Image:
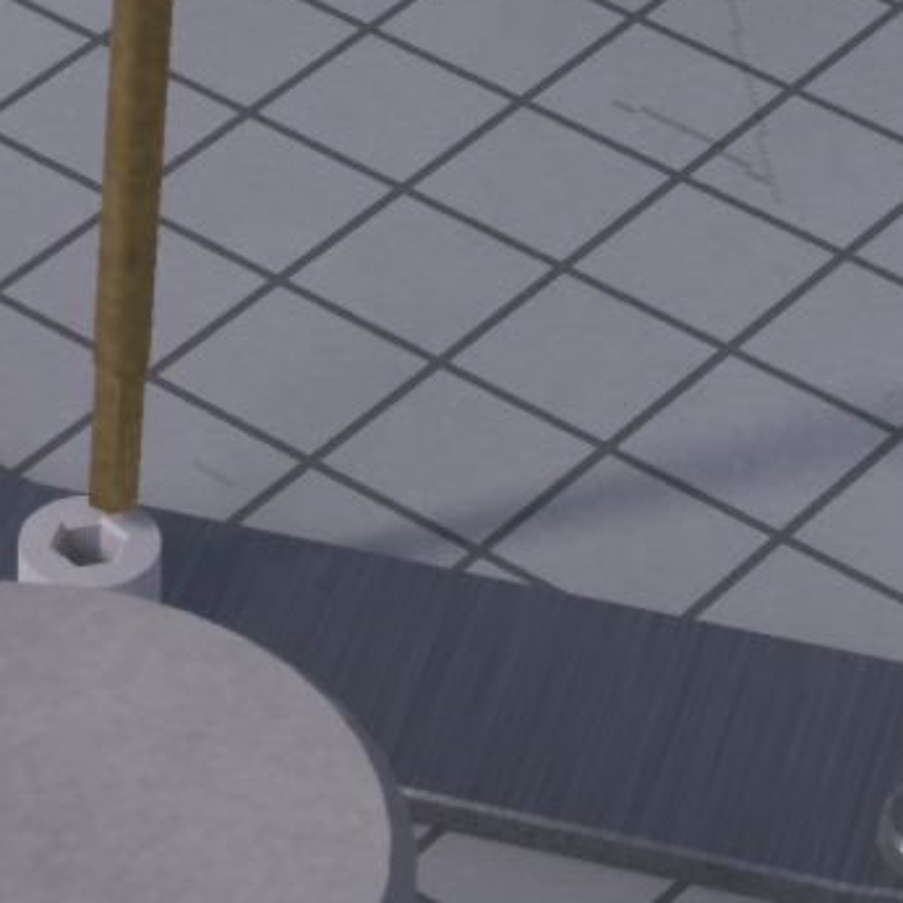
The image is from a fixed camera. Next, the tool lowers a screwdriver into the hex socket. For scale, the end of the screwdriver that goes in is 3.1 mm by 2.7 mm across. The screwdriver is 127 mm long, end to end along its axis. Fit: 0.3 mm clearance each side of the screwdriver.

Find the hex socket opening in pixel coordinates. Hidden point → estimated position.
(89, 541)

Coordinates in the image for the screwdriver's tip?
(112, 499)

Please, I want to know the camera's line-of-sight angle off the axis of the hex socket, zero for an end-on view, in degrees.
50 degrees

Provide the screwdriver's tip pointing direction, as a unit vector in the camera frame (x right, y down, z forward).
[-0.05, 0.80, 0.60]

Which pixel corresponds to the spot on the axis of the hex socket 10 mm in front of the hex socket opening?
(90, 399)

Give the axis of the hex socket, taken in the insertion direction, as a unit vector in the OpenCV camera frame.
[-0.01, 0.81, 0.59]

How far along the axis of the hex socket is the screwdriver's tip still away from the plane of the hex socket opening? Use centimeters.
0.14 cm

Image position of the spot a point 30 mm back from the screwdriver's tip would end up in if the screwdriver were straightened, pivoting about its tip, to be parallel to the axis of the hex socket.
(117, 54)

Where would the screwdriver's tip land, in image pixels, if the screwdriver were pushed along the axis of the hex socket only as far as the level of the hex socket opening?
(112, 519)

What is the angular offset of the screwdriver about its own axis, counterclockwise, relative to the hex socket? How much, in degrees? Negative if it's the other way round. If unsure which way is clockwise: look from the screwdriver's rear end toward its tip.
17

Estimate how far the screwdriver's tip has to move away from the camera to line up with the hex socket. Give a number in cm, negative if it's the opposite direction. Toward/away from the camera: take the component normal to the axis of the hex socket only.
-0.19

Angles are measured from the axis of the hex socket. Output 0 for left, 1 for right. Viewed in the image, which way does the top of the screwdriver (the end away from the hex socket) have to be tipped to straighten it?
0

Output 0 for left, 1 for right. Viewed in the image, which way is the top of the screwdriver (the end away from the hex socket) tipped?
1

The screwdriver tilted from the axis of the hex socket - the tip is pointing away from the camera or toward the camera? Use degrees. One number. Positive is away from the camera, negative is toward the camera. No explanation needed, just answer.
1

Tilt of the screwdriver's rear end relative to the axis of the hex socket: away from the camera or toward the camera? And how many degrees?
toward, 1 degree
